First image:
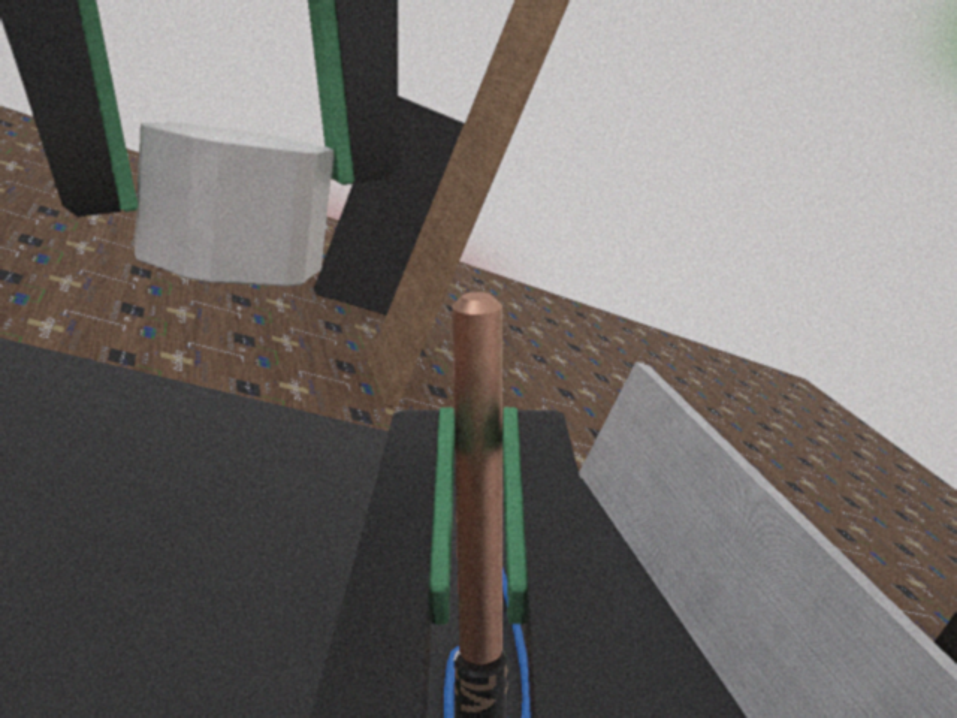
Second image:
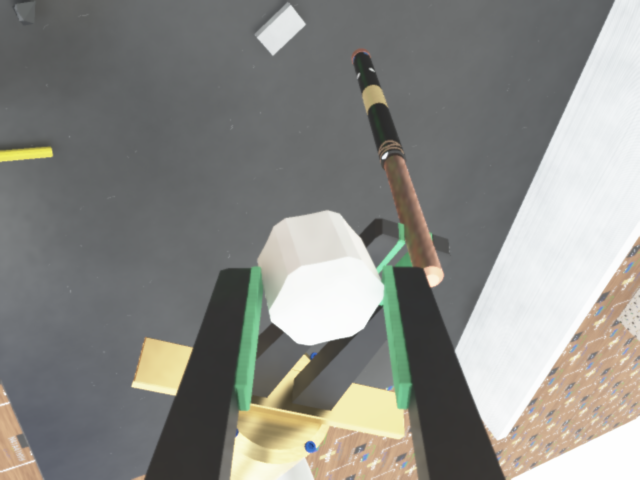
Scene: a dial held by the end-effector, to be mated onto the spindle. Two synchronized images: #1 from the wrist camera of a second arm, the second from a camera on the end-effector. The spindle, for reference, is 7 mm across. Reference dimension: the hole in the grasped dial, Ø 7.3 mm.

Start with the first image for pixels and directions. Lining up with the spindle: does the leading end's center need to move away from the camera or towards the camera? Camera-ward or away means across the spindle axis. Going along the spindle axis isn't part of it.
towards
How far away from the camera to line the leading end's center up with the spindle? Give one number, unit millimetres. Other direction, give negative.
-6.0
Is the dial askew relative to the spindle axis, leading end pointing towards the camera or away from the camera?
towards
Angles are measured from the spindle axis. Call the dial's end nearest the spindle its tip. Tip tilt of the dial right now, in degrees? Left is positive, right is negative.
+10°
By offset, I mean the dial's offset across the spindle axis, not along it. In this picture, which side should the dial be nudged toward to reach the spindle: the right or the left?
It should be nudged toward the right.
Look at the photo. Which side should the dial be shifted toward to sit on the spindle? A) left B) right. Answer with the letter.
B
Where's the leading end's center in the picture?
(230, 264)
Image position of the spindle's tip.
(477, 296)
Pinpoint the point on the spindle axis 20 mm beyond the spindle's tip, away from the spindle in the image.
(475, 147)
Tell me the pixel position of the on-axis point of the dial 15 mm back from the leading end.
(239, 153)
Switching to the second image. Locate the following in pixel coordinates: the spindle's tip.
(431, 280)
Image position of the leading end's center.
(310, 253)
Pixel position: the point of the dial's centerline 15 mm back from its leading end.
(325, 296)
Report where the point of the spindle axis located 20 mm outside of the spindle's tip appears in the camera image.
(449, 338)
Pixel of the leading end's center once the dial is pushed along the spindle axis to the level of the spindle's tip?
(309, 241)
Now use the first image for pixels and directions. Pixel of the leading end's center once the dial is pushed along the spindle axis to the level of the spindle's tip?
(234, 296)
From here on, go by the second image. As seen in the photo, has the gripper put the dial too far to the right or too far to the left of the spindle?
It has put it too far to the left.
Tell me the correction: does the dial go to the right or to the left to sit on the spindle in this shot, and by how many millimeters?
To the right, 27.4 millimeters
